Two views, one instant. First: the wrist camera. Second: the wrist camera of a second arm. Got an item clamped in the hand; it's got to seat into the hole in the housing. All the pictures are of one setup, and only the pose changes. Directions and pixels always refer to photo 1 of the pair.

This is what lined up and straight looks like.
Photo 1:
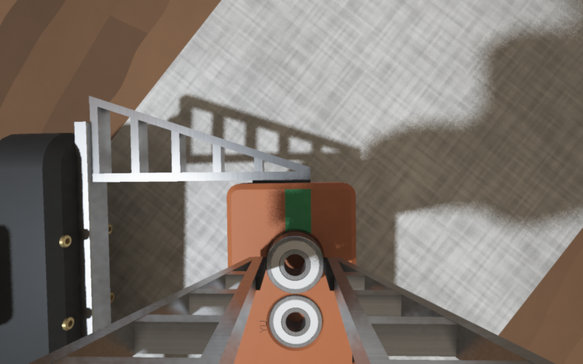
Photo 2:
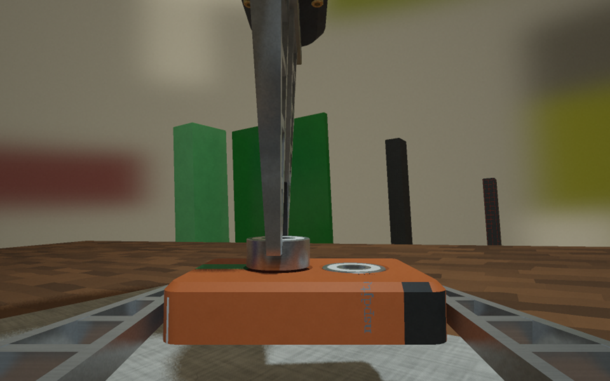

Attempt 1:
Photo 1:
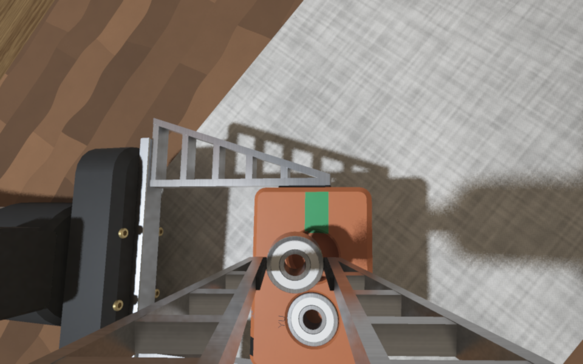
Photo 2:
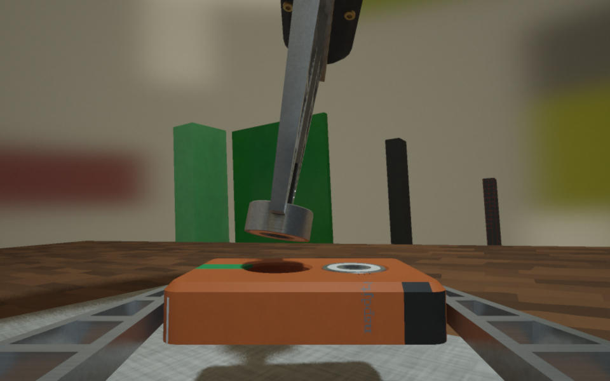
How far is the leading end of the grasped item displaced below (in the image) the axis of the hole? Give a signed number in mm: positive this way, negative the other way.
-0.1

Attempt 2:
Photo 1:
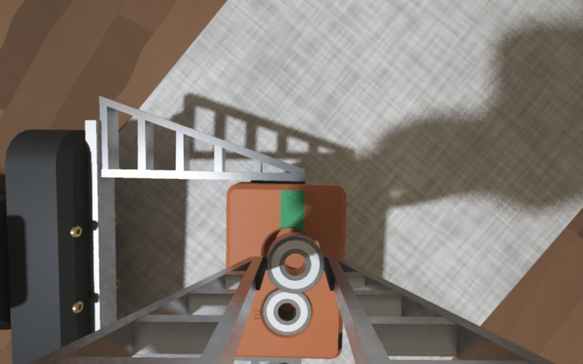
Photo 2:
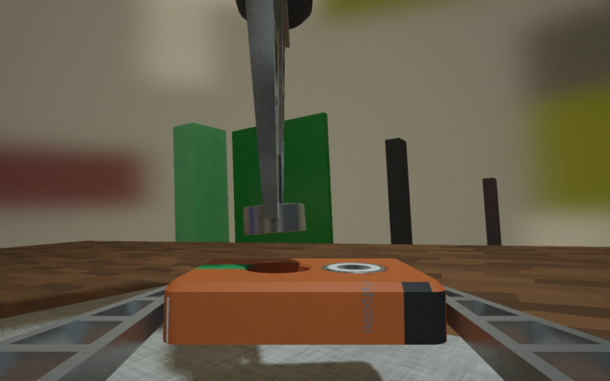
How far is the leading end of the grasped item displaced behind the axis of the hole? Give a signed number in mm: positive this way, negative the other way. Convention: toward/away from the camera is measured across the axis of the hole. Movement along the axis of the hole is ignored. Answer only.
-1.3

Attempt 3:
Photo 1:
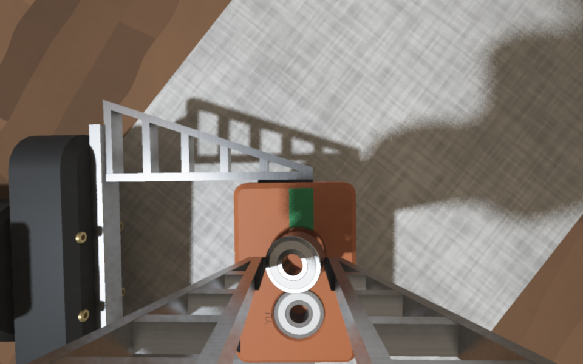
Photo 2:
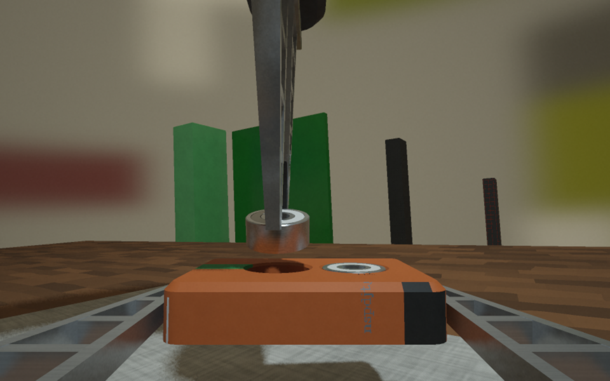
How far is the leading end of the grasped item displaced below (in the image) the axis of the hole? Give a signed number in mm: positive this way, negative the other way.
-0.1
